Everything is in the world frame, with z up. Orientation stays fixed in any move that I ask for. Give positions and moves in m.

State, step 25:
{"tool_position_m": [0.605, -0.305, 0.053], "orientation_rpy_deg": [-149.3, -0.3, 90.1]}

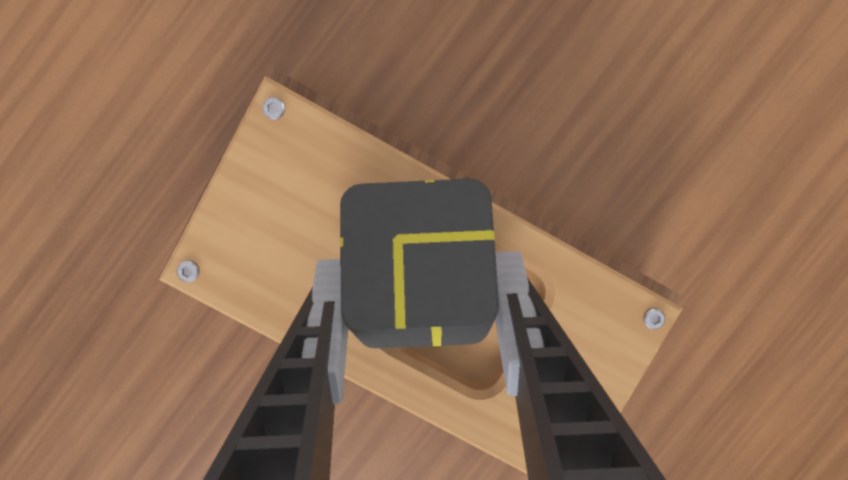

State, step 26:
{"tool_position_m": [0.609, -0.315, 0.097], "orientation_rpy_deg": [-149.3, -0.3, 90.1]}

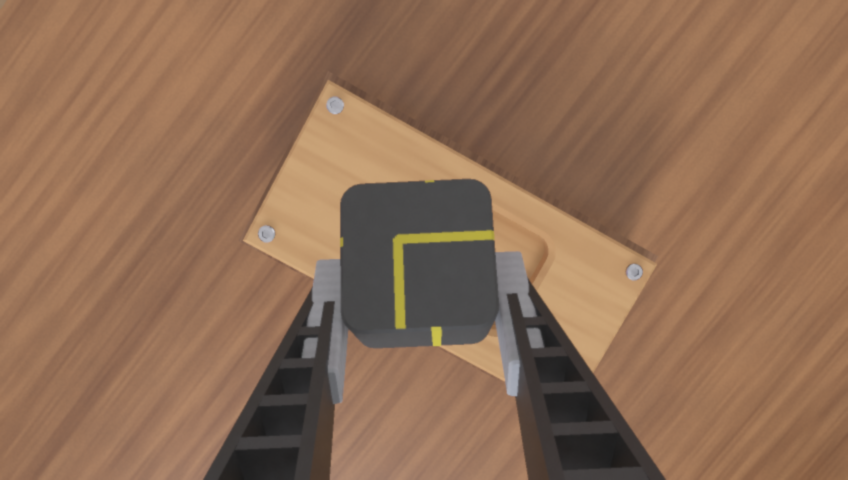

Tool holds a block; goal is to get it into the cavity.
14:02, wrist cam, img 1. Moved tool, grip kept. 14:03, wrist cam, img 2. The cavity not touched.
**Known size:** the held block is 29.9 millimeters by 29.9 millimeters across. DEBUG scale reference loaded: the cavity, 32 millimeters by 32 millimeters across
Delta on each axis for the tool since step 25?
[0.004, -0.010, 0.044]
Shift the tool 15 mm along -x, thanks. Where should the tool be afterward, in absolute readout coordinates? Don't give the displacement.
[0.594, -0.315, 0.097]
